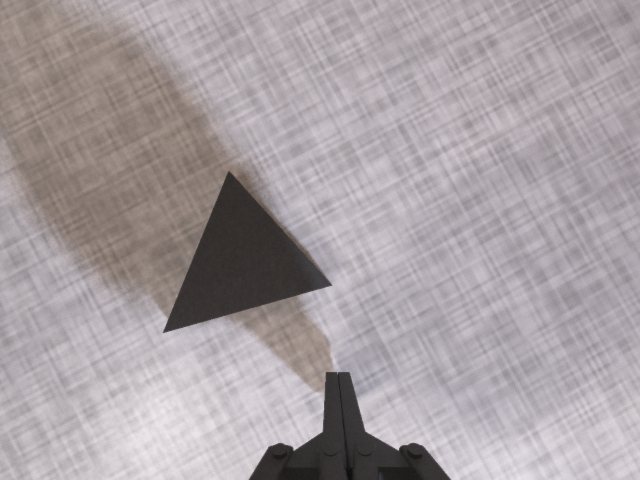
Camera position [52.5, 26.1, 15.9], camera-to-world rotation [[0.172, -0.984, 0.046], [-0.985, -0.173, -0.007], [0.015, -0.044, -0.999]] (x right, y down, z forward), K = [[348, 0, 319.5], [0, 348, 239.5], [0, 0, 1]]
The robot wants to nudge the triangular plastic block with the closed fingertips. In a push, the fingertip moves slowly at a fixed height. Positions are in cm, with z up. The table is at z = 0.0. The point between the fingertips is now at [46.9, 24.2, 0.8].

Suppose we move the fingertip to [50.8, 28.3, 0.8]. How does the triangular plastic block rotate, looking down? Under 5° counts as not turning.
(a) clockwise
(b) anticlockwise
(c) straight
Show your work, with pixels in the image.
The push goes from [337, 391] to [257, 285].
In the image, it goes mostly up.
The center of mass is at [244, 262].
The push's line passes through the center of mass.
Pushing up, through the center of mass, slides it with almost no turn.
Answer: c

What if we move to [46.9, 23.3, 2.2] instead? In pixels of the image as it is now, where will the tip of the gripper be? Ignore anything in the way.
[361, 410]

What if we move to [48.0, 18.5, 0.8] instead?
[472, 388]
